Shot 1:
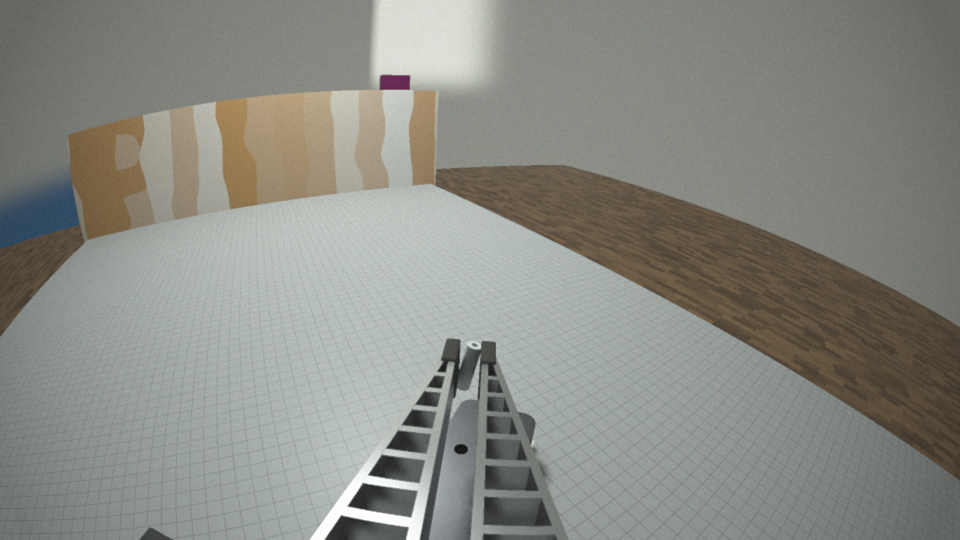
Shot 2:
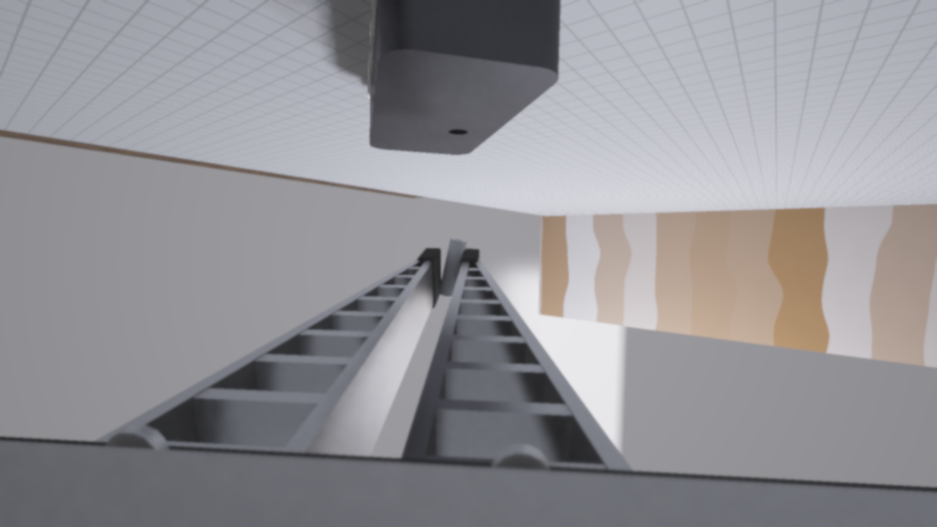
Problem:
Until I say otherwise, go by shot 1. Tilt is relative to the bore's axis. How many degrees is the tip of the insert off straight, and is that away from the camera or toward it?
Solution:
6°, toward the camera
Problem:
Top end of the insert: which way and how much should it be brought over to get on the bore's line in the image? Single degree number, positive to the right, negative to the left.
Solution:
-12°
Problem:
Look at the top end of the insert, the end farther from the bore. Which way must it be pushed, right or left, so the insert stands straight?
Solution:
Left
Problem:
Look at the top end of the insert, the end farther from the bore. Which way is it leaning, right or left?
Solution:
Right
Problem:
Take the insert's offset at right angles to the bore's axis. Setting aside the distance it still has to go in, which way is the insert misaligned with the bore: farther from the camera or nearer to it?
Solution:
Farther
